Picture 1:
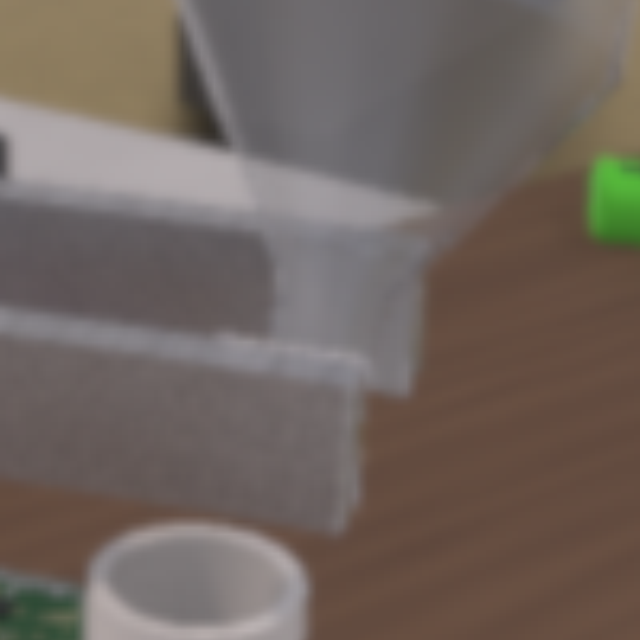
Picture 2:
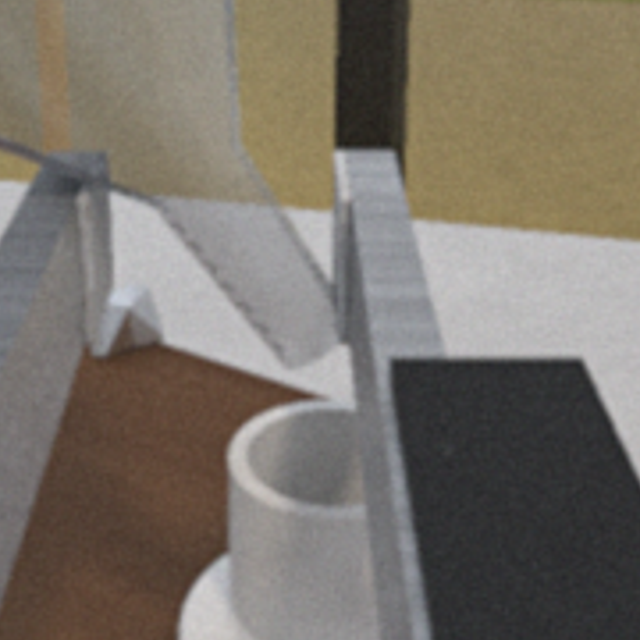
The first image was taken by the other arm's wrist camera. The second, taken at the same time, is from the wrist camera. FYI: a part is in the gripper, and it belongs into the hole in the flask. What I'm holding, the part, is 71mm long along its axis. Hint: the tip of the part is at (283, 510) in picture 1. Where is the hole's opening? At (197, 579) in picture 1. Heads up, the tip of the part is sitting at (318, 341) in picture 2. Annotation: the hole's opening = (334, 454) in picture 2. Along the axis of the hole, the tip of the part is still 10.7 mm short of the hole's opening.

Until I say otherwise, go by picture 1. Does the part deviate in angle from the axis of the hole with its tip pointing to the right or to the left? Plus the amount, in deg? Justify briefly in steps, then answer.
Tip at (283, 510)
50 mm back along its center line: (375, 115)
If it were straight, that would be at (307, 120)
The difference has a component of 75.7 px to the right
At about 8.7 px/mm, that's 75.7 / 8.7 = 8.7 mm
Its back end leans asin(8.7 / 50) = 10° that way, so its tip points to the left
=> 10 degrees left
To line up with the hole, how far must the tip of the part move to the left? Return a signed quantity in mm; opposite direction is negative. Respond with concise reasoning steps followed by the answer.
Tip at (283, 510), hole at (197, 579)
Gap along the axis ≈ 10.7 mm
Pushed straight in, it lands at (278, 586)
Its miss has a component of 81.5 px to the right
Scale that way ≈ 8.19 px/mm
Offset = 81.5 / 8.19 = 10.0 mm
=> 10.0
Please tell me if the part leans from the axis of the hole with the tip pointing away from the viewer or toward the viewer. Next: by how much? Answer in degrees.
33 degrees toward
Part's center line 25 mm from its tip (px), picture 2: (207, 189)
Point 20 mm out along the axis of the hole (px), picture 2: (336, 308)
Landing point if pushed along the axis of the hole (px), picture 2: (317, 413)
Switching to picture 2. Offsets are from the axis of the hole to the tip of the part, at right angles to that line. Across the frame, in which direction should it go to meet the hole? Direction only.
right
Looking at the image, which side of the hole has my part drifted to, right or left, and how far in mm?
Left, 2.3 mm
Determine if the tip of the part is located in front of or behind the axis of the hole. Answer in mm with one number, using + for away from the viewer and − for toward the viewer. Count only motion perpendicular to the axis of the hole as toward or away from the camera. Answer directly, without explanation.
9.7
